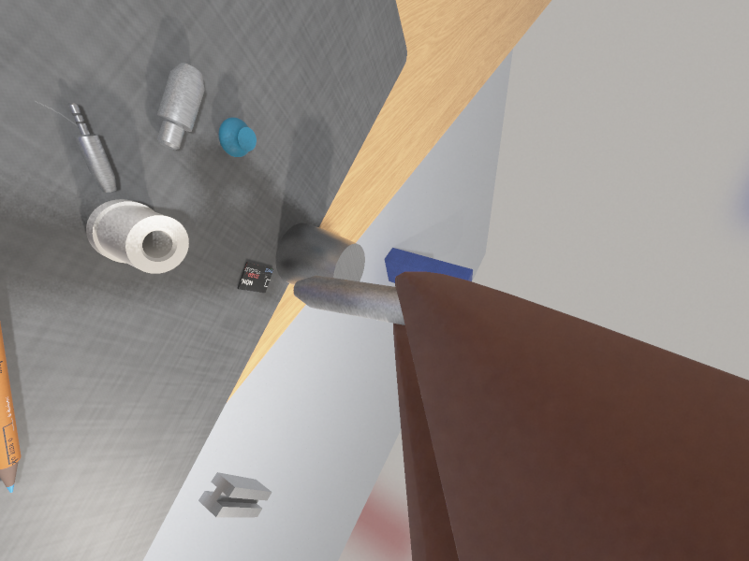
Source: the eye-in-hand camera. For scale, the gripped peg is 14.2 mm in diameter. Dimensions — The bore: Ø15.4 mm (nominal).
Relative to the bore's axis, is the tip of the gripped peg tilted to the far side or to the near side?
near side

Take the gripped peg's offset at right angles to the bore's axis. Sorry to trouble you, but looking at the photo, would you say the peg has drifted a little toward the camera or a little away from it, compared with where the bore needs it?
away

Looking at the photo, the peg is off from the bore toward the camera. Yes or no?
No

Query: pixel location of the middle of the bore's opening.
(159, 245)

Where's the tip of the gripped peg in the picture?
(298, 288)

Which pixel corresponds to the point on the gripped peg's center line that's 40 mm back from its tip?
(383, 302)

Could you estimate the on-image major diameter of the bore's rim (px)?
31 px

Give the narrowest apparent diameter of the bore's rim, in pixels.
27 px

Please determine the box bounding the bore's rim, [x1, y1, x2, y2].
[144, 231, 174, 258]

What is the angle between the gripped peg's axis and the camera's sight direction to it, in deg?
57°

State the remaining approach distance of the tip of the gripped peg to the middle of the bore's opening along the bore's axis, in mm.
89.9 mm

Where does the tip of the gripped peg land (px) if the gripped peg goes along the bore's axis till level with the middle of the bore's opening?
(177, 241)

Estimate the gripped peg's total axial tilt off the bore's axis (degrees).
11°
